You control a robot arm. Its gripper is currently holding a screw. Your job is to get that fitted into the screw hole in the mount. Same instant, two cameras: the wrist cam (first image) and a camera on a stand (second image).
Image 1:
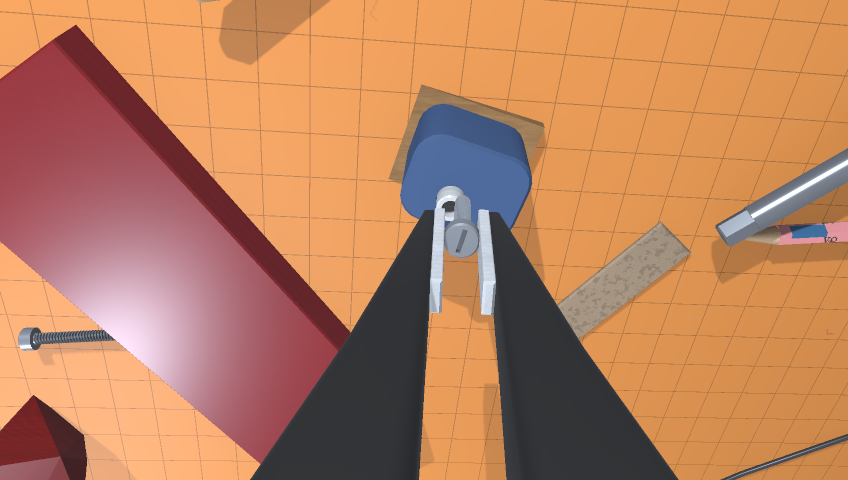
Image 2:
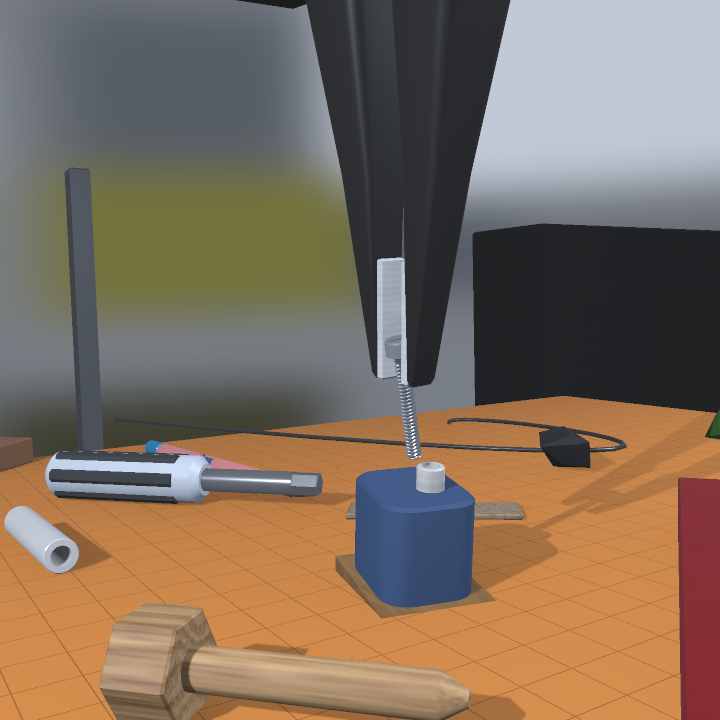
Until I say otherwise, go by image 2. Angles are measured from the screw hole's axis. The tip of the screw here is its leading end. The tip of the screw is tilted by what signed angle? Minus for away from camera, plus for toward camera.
-9°

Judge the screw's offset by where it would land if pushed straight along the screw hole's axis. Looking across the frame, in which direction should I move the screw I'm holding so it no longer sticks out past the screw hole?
To the right.

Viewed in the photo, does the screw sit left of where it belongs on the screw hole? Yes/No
Yes

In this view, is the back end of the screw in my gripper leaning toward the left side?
Yes

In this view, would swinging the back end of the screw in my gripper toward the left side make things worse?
Yes

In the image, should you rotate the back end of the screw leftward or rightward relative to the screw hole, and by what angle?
Rightward, 8°
